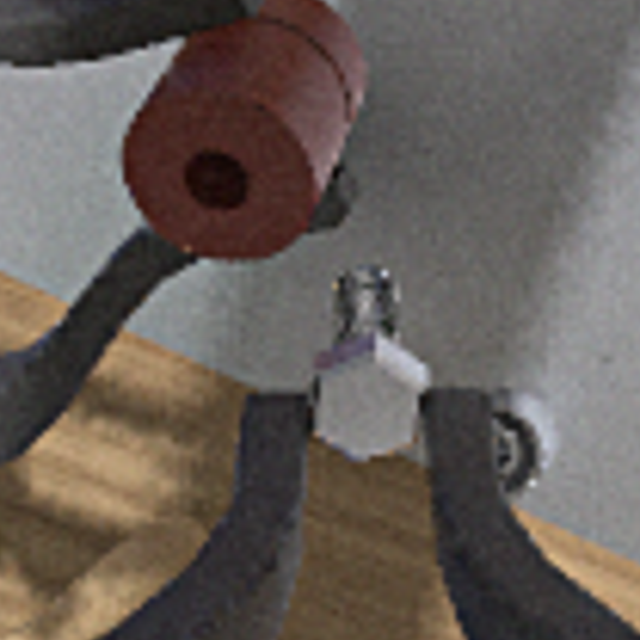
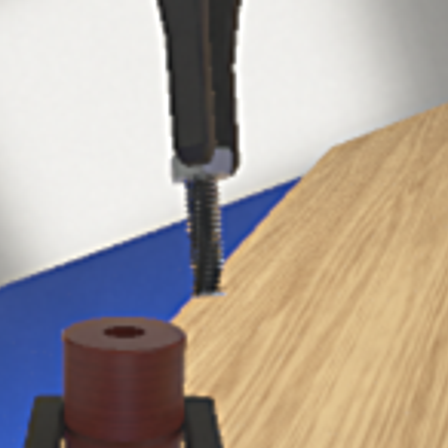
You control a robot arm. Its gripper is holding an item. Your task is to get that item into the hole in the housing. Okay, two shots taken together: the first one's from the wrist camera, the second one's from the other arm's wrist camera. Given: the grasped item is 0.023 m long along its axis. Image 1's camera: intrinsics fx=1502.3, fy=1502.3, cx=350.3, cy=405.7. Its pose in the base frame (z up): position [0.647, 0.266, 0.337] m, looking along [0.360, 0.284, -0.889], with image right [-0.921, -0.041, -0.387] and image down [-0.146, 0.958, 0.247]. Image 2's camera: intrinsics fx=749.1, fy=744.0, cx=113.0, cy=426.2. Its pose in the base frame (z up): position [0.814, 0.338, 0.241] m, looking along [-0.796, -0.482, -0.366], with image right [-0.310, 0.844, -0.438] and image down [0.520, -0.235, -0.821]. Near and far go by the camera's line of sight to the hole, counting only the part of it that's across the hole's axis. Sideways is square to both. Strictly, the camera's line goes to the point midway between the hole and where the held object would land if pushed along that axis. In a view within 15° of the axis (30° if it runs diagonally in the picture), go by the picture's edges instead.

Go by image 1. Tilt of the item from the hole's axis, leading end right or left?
left
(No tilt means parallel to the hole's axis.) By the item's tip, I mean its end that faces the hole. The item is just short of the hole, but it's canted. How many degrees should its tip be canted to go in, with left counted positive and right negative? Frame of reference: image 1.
-7.2°
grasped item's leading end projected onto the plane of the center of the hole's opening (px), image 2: (207, 315)
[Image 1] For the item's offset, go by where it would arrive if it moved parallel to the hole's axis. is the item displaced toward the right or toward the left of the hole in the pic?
toward the right
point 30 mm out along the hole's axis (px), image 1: (112, 377)
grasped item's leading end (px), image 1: (365, 291)
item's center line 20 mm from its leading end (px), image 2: (200, 173)
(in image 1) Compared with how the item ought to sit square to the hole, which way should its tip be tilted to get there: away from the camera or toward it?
Toward it
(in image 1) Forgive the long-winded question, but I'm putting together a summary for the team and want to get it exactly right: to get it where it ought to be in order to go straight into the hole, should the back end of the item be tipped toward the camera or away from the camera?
Away
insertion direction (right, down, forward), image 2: [0.00, 0.92, 0.40]
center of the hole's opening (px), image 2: (124, 332)
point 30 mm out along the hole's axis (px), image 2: (126, 124)
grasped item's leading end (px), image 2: (208, 296)
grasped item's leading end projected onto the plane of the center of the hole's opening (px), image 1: (372, 272)
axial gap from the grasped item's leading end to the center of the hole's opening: 3 mm
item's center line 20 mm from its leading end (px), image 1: (367, 393)
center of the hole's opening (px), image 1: (216, 181)
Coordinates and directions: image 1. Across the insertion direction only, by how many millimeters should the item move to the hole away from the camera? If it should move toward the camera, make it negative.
-2 mm
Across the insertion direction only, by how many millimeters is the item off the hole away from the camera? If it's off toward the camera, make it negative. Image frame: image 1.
+2 mm
